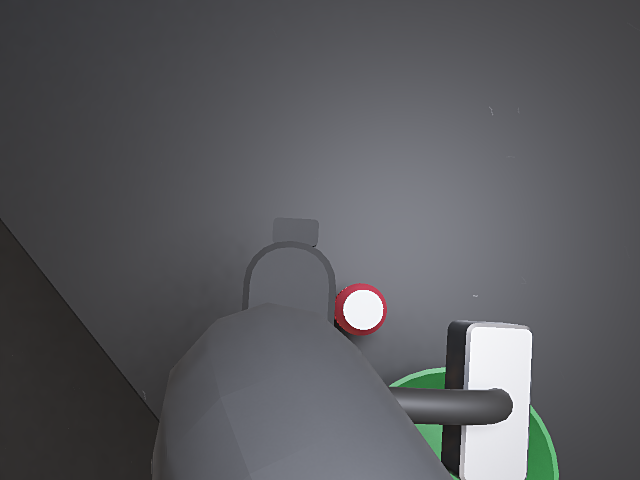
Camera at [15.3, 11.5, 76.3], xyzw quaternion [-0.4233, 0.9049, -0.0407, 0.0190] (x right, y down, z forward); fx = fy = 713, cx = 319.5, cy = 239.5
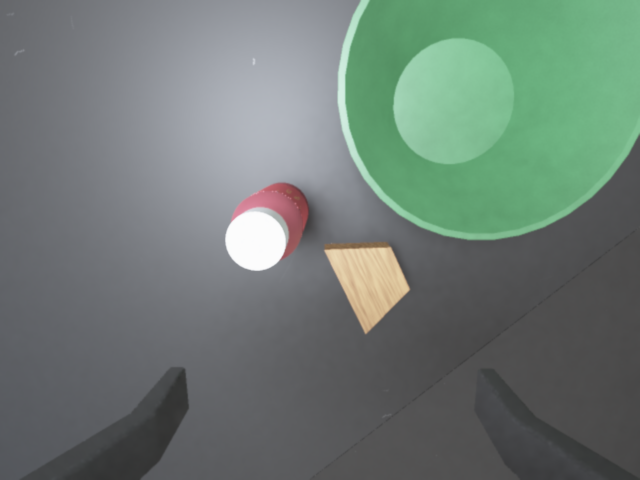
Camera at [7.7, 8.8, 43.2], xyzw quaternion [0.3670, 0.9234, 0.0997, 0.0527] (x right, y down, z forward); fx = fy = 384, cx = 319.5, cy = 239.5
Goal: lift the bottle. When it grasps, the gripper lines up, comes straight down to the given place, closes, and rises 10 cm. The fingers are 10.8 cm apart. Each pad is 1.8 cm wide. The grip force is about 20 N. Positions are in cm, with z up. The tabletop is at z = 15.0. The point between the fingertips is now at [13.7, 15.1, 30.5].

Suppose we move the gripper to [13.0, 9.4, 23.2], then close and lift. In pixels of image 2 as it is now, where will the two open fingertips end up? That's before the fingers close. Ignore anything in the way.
[164, 230] and [366, 229]

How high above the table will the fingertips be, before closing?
8.2 cm

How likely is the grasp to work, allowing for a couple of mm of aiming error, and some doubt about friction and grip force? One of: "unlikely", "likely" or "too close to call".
likely

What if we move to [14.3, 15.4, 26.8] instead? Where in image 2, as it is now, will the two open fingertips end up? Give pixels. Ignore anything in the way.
[209, 354] and [439, 355]

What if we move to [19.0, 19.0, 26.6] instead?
[200, 455] and [411, 457]

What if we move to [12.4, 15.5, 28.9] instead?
[228, 355] and [491, 356]
